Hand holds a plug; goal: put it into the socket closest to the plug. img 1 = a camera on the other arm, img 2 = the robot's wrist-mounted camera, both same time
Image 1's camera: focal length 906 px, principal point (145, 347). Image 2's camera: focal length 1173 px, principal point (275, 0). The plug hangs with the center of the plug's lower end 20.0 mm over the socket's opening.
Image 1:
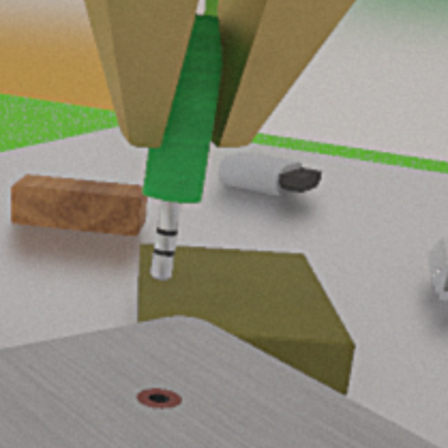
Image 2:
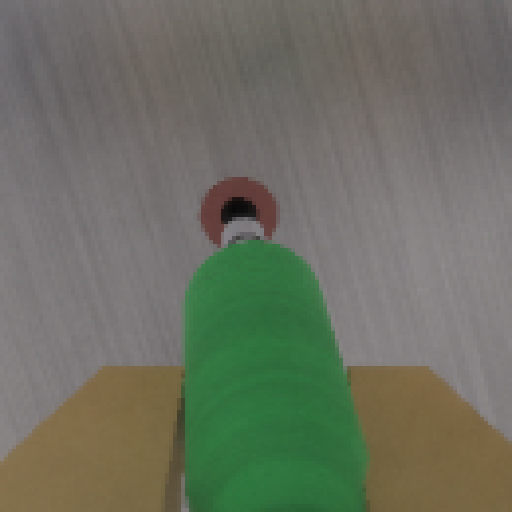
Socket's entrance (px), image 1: (159, 398)
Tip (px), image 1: (160, 277)
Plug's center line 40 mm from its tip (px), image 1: (195, 31)
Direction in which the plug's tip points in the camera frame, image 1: [-0.13, 0.93, 0.35]
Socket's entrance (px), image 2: (239, 214)
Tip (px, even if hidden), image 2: (243, 235)
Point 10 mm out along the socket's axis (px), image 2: (236, 254)
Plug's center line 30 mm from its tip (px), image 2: (270, 425)
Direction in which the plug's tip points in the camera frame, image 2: [-0.08, -0.17, 0.98]
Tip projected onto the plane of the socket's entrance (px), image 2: (247, 158)
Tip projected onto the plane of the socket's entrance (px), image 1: (152, 383)

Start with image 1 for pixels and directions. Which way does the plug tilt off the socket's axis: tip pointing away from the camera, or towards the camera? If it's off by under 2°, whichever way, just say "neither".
Towards

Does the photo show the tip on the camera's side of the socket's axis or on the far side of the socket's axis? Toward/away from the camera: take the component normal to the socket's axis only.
Far side

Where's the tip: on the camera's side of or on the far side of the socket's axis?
Far side

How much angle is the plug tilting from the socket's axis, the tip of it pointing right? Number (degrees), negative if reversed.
-4

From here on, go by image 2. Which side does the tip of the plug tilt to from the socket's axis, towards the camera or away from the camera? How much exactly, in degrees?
Away, 1°
